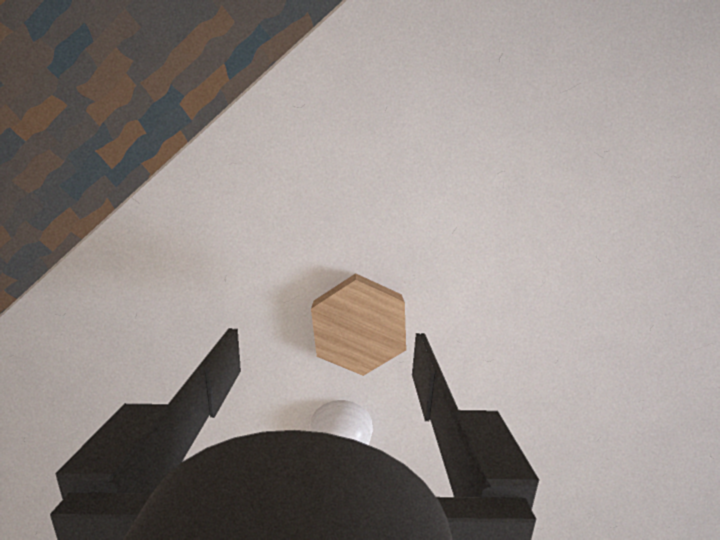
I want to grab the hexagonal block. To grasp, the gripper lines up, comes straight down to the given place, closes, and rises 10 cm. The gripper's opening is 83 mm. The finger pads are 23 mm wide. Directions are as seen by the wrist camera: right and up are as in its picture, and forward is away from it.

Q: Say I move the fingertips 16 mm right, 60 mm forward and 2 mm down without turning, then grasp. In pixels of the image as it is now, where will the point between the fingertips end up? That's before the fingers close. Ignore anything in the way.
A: [359, 332]

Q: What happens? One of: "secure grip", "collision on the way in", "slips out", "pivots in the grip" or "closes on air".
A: secure grip

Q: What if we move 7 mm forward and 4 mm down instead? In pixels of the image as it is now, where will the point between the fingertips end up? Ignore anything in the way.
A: [328, 357]

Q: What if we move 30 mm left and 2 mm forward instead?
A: [265, 351]

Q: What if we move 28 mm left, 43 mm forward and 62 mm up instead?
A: [287, 232]

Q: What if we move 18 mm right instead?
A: [365, 351]
